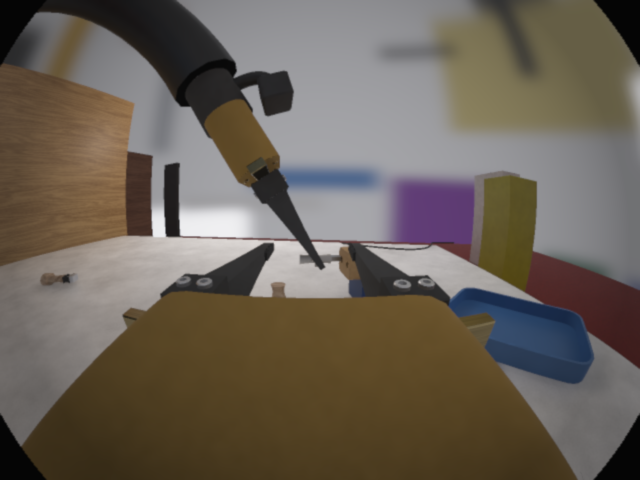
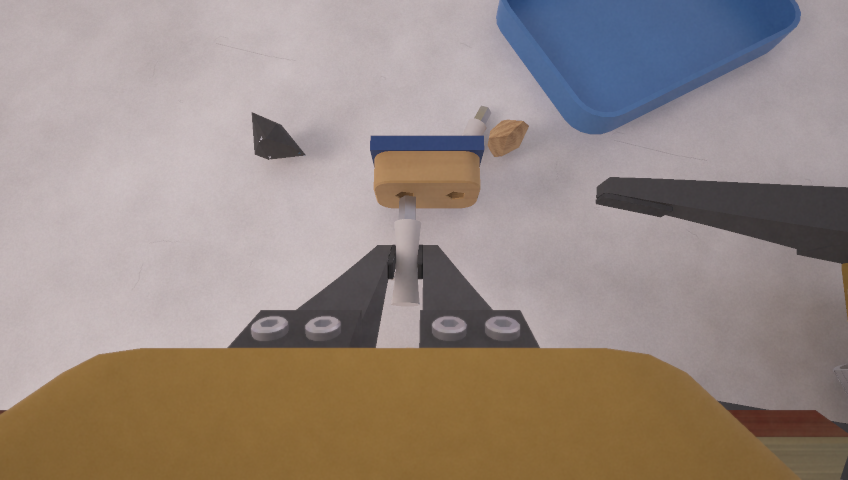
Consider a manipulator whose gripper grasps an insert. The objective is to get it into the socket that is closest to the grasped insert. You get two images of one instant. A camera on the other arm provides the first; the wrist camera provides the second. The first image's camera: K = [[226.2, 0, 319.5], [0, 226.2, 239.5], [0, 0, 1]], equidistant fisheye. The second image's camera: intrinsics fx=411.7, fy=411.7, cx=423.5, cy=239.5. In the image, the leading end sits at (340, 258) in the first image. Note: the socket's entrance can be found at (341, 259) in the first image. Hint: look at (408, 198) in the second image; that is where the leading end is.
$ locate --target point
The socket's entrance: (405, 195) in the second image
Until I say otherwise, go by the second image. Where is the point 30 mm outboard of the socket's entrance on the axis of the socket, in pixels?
(404, 279)
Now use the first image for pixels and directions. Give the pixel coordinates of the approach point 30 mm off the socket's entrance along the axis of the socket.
(309, 260)
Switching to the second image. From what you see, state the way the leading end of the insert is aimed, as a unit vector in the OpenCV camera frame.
[0.02, -0.95, 0.30]
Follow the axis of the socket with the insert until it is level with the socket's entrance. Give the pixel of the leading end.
(408, 193)
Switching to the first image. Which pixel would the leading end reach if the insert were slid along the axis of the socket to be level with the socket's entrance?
(342, 258)
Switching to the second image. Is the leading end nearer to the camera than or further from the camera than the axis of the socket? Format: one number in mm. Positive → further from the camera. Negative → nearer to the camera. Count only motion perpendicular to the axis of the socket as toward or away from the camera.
-1.7
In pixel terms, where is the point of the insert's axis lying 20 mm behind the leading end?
(406, 254)
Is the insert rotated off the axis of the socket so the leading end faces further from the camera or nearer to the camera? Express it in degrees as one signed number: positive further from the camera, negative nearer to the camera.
0.0
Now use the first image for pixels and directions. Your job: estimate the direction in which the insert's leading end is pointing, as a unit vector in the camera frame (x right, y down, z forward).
[0.99, -0.01, 0.15]
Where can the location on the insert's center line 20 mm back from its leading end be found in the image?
(318, 258)
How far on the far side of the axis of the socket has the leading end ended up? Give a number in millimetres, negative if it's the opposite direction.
-1.6
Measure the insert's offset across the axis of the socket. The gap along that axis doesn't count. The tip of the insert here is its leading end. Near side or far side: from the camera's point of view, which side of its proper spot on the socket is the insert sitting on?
Near side
